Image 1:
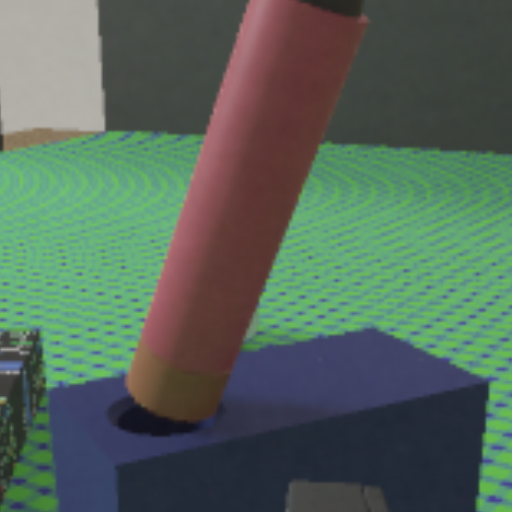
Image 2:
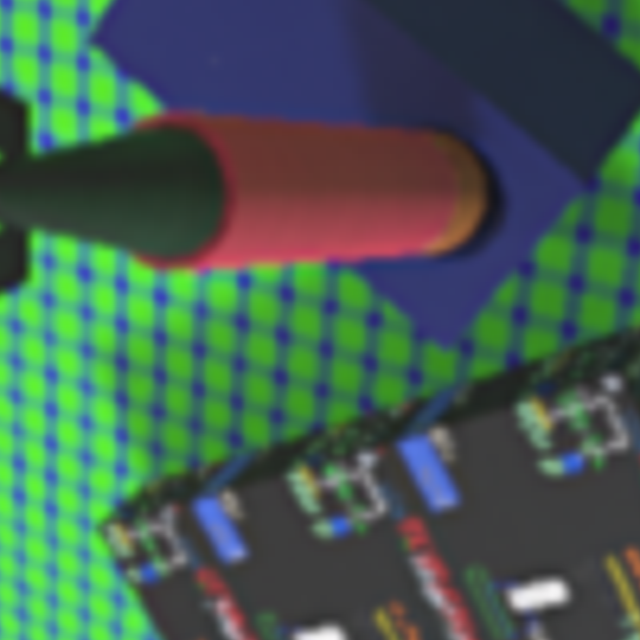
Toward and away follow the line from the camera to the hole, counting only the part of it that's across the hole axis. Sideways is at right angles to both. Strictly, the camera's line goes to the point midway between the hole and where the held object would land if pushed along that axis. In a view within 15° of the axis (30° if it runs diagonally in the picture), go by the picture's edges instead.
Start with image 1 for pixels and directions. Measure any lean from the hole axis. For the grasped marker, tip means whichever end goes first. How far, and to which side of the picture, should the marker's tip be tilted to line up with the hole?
19° to the right
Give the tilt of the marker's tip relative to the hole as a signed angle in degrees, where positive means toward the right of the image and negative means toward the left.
-19°
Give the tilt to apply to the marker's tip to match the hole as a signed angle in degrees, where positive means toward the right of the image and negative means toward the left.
+19°
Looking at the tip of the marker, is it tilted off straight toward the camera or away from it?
Away
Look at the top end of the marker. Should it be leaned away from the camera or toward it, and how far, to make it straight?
Away from the camera, 9 degrees
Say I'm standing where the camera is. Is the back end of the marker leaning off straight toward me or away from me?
Toward
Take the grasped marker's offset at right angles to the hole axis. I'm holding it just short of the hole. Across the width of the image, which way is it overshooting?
To the right.
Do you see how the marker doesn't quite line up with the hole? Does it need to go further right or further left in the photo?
It needs to go further left.
